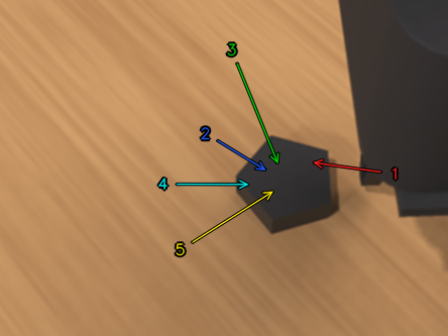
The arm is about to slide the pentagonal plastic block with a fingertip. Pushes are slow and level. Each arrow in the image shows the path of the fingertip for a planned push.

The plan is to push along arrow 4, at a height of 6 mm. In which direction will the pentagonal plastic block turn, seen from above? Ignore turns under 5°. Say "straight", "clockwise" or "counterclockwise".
straight
